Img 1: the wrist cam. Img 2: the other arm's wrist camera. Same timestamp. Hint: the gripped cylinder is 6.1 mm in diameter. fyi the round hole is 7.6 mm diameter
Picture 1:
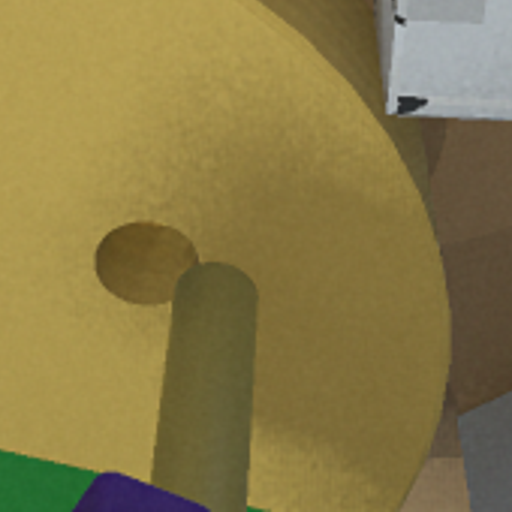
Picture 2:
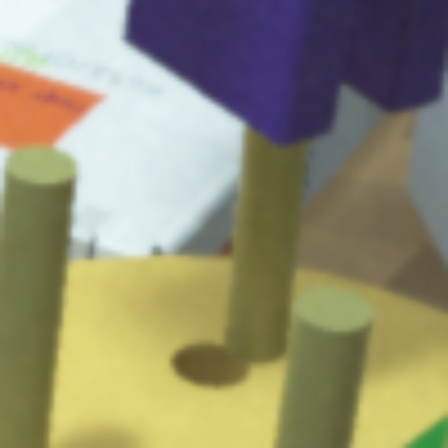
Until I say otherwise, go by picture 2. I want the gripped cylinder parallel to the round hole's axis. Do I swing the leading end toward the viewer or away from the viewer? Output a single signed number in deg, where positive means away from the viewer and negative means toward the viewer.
-2

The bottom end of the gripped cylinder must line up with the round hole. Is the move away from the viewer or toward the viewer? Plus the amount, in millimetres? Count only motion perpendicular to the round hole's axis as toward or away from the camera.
4 mm toward

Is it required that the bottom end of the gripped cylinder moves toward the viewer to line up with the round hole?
yes

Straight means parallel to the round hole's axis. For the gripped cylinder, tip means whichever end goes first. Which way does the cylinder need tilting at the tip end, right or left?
Left

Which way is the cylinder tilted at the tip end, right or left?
Right
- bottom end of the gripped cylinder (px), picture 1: [215, 296]
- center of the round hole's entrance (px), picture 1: [146, 263]
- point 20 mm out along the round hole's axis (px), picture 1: [128, 481]
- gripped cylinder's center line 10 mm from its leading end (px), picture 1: [207, 395]
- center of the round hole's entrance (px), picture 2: [210, 365]
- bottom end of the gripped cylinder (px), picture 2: [255, 345]
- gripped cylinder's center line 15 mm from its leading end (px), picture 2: [268, 212]
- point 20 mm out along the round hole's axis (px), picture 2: [235, 182]
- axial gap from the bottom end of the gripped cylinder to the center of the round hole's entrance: 0 mm
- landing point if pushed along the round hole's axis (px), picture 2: [255, 348]
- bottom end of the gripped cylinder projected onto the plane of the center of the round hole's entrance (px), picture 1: [215, 294]

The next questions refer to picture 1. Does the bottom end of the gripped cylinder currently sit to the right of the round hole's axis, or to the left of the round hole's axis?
right

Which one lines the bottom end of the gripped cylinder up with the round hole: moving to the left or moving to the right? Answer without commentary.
left

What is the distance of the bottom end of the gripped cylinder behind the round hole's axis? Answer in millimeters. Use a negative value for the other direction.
2
